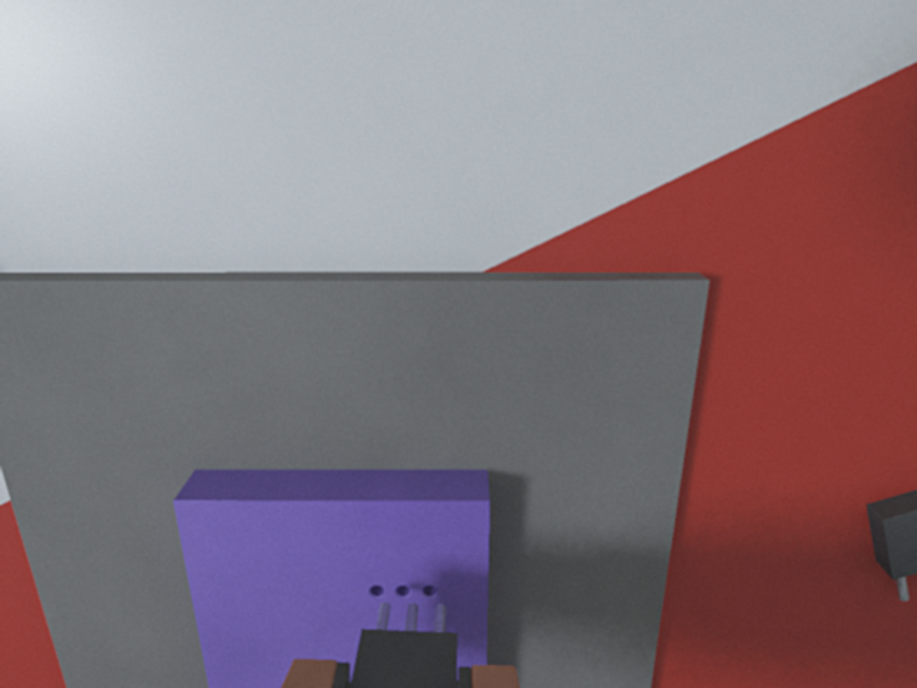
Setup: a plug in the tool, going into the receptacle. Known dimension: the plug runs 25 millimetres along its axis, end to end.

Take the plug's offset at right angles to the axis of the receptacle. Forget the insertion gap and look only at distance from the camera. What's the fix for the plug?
Move it away from the camera.
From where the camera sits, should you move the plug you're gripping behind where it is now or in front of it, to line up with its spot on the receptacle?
Behind
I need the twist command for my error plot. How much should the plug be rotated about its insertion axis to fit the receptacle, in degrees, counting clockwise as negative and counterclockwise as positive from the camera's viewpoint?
3°
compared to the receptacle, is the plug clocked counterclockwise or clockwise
clockwise
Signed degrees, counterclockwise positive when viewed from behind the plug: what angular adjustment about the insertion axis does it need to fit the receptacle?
+3
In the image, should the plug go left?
Yes
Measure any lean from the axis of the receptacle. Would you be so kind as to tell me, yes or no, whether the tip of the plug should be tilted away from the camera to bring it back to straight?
No
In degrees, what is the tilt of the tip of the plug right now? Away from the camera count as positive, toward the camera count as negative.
+2°
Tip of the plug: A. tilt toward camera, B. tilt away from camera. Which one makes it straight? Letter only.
A
